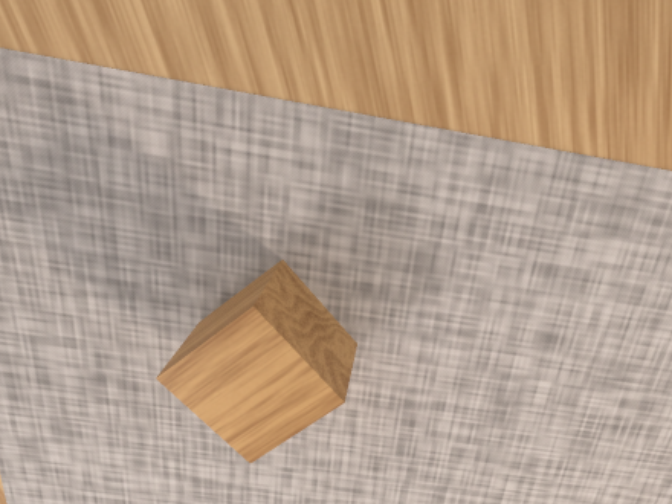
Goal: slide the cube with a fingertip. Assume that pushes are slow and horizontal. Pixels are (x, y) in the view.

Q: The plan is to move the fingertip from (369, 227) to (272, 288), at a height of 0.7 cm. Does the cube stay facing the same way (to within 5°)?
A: No
